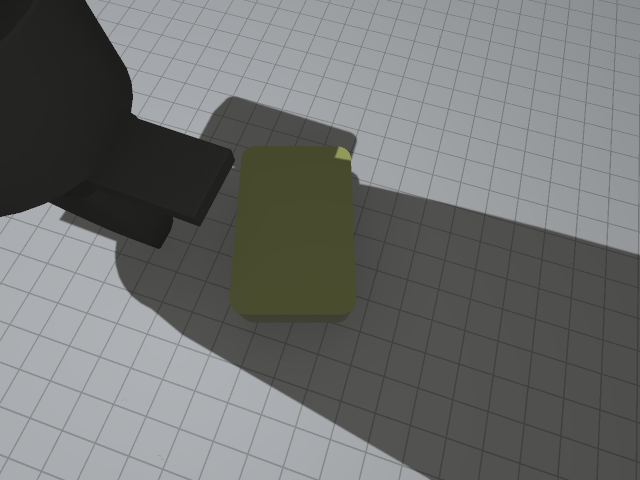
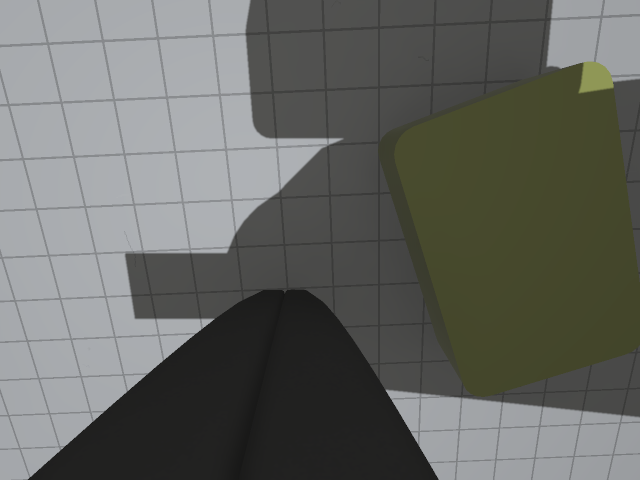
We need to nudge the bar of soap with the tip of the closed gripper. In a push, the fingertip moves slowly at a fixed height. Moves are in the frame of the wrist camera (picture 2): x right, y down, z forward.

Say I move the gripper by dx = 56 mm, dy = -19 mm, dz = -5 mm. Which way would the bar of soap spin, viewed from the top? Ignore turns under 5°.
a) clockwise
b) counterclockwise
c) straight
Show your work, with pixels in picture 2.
The push goes from [285, 305] to [469, 245].
In picture 2, it goes mostly right.
The center of mass is at [506, 238]. Projected to the push's height, it's at [497, 234].
The push's line passes through the center of mass.
Pushing right, through the center of mass, slides it with almost no turn.
Answer: c
